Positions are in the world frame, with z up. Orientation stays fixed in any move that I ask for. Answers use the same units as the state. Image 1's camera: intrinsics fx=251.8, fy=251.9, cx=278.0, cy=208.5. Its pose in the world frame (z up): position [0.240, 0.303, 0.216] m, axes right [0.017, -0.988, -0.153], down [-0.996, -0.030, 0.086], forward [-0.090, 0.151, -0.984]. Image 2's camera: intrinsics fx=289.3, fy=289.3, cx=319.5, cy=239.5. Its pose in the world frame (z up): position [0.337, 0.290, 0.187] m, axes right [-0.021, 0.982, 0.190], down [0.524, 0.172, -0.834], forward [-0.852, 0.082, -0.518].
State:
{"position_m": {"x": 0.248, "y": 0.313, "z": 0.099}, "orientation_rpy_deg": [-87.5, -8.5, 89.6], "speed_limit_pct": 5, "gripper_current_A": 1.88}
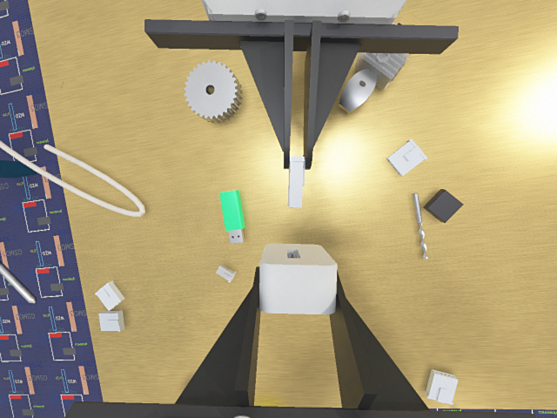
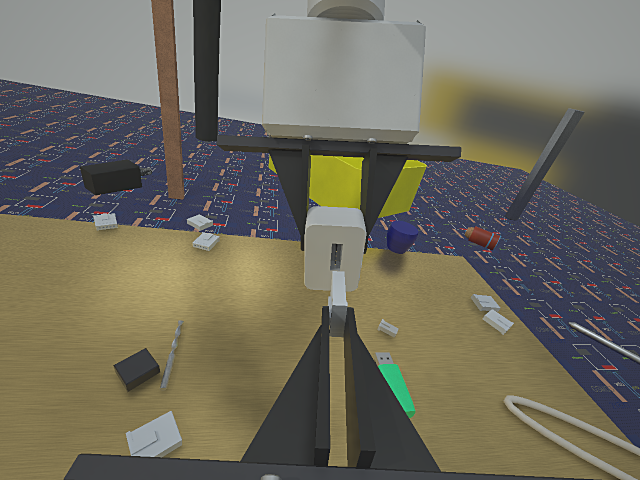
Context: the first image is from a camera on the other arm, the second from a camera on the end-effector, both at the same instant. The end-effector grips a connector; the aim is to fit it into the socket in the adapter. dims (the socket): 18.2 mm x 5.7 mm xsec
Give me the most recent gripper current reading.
1.88 A
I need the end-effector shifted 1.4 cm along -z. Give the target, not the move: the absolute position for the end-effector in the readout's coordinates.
{"x": 0.248, "y": 0.313, "z": 0.085}
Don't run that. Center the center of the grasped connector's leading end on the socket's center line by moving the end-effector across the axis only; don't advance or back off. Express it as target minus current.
{"x": 0.000, "y": 0.000, "z": 0.000}
